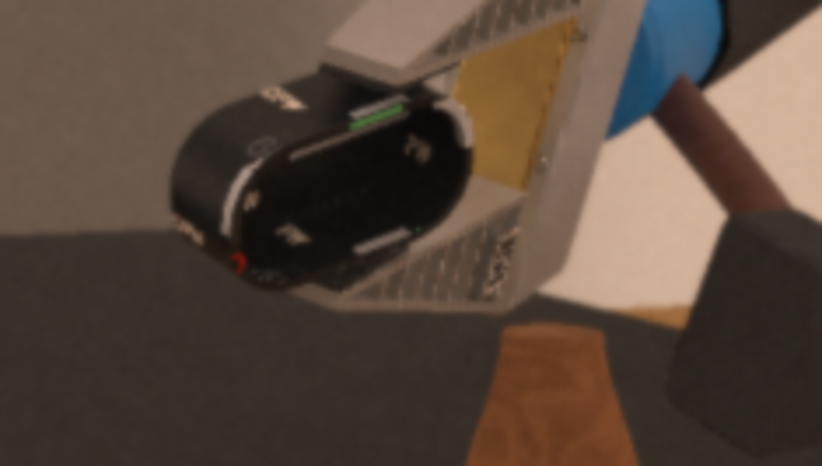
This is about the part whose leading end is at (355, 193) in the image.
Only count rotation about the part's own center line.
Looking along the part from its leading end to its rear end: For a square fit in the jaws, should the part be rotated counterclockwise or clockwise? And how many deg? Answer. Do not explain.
20° clockwise
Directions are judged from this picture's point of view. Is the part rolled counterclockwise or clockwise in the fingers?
counterclockwise
